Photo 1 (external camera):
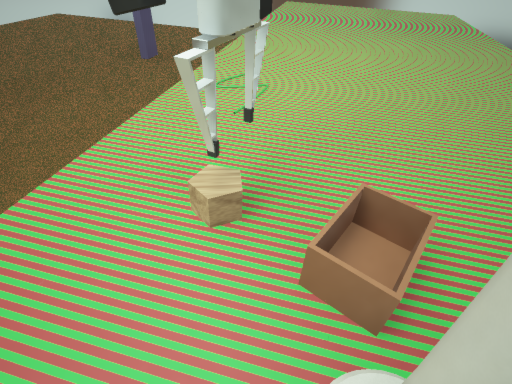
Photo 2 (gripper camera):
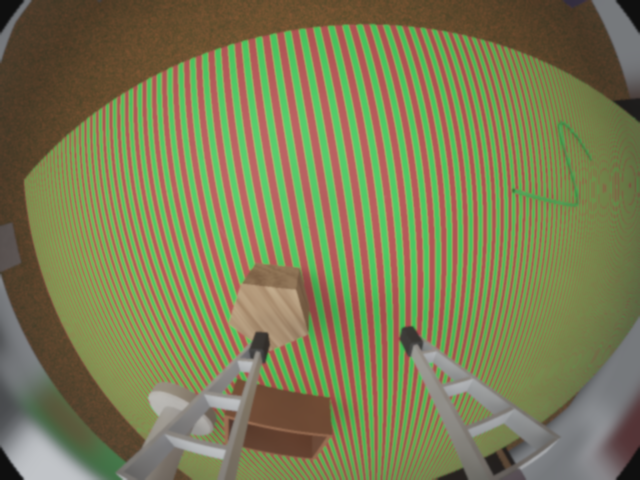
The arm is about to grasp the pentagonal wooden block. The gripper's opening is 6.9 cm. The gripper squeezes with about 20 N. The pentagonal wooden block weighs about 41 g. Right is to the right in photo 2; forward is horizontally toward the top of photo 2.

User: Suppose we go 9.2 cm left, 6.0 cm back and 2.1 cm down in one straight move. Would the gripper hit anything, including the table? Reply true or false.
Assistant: false
